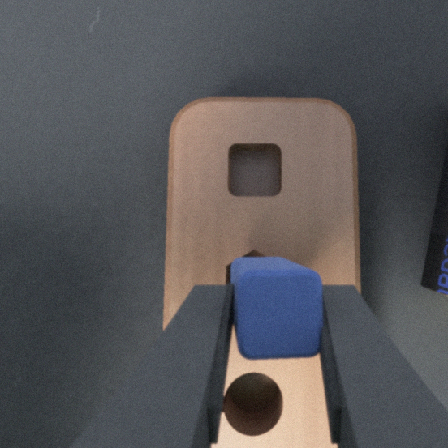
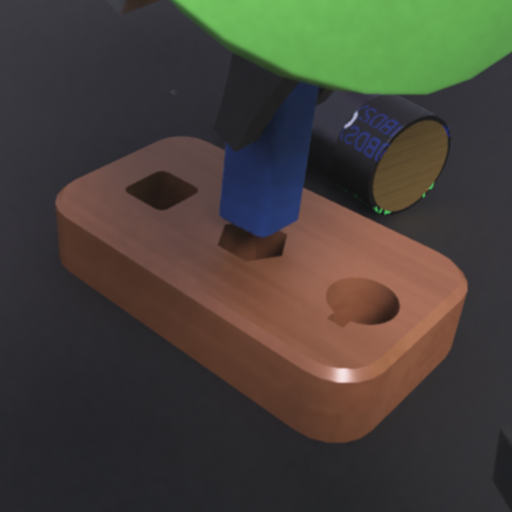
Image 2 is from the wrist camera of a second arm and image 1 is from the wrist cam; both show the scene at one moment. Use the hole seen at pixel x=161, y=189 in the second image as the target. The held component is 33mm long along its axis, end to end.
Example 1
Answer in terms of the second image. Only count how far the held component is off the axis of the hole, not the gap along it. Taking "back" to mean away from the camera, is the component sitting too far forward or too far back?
too far forward
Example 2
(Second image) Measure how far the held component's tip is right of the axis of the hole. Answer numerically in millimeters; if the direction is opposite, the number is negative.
19.7
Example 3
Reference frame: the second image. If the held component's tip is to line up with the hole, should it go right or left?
Left
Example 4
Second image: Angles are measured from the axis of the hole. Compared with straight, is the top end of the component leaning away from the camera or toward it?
Away
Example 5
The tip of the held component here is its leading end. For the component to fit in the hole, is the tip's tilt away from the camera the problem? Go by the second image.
No
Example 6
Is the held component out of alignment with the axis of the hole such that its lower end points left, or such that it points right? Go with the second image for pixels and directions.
Left
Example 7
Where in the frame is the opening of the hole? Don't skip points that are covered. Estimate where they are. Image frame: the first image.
[254, 169]
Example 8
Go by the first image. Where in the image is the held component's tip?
[259, 285]
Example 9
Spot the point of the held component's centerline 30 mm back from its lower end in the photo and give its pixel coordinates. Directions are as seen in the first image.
[278, 310]
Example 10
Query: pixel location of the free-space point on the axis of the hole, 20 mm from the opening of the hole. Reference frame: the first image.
[254, 157]
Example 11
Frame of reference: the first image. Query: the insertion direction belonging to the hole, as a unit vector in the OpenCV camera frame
[-0.04, 0.14, 0.99]
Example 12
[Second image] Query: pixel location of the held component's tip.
[258, 219]
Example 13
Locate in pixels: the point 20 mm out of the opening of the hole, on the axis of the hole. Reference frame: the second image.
[162, 105]
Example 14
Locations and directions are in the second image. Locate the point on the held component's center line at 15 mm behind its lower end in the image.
[267, 148]
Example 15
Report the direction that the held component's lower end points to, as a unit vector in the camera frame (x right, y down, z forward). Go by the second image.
[-0.06, 0.88, 0.48]
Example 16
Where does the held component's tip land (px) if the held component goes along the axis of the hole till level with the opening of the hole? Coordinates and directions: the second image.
[256, 237]
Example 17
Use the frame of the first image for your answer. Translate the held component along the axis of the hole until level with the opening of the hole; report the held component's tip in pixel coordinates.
[259, 282]
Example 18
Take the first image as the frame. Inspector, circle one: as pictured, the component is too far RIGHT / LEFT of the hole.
Right
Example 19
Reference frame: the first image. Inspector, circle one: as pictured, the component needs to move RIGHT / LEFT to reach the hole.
Left
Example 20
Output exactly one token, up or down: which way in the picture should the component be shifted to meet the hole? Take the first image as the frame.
up
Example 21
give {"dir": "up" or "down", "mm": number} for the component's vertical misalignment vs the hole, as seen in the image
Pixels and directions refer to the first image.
{"dir": "down", "mm": 25.2}
